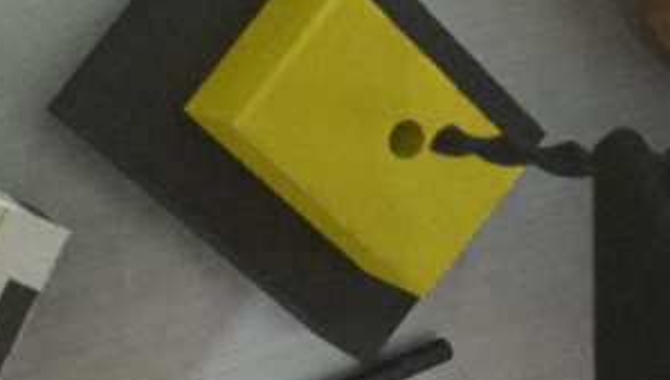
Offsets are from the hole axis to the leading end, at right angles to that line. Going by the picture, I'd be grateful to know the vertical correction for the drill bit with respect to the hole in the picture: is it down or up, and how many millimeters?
Down, 1.3 mm
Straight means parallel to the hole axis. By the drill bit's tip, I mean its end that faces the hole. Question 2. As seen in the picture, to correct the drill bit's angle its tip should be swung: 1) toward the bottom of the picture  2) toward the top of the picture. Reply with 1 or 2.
2
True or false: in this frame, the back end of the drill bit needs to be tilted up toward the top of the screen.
False
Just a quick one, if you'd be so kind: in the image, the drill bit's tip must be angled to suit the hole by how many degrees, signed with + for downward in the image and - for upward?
-3°
